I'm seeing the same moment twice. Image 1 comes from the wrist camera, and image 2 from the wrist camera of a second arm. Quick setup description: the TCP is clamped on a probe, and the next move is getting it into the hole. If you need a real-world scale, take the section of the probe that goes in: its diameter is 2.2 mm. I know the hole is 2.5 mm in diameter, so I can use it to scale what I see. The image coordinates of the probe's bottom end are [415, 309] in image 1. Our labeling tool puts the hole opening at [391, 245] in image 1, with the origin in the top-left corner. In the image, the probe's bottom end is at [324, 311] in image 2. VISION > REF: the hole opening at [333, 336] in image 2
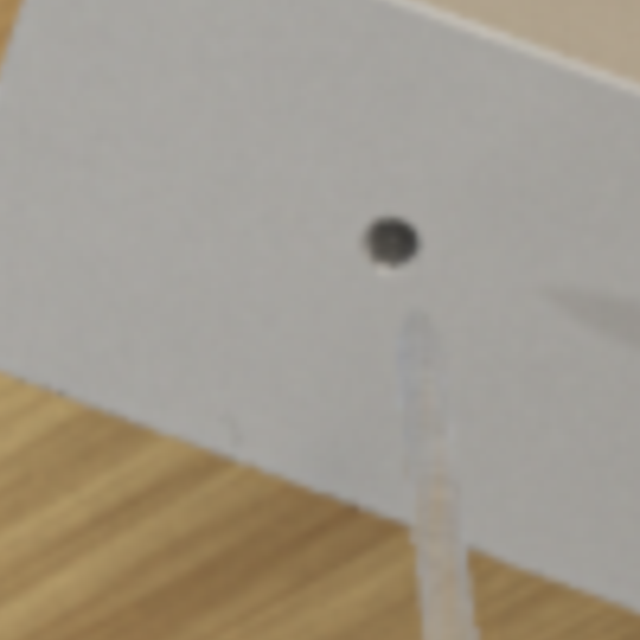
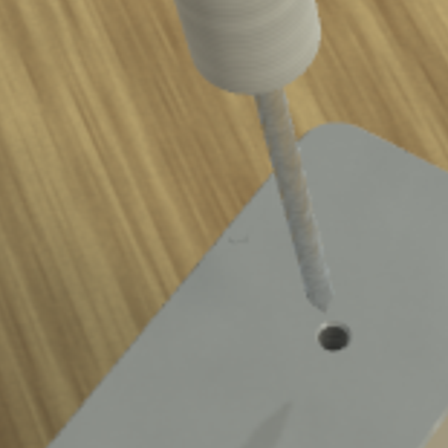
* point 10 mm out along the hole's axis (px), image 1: [366, 331]
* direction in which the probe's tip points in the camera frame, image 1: [0.02, -0.52, 0.85]
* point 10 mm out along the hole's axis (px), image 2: [335, 268]
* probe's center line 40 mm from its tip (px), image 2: [256, 46]
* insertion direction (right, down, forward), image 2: [0.02, 0.56, 0.83]
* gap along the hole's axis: 6 mm
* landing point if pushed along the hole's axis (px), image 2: [323, 353]
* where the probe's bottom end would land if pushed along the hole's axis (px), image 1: [430, 255]
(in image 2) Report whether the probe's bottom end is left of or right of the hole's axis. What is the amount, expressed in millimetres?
left, 1 mm
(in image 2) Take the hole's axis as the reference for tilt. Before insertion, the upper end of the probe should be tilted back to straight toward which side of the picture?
Right
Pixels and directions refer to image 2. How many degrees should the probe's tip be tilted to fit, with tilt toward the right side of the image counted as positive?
-6.9°
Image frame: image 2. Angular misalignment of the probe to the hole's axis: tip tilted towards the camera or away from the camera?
away
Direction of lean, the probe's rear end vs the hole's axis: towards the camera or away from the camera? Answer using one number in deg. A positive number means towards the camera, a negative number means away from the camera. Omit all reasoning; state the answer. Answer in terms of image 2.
8.1
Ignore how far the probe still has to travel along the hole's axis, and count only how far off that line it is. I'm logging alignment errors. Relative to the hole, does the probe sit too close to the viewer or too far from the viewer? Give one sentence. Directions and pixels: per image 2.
It sits too close to the viewer.
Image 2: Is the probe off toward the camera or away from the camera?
toward the camera
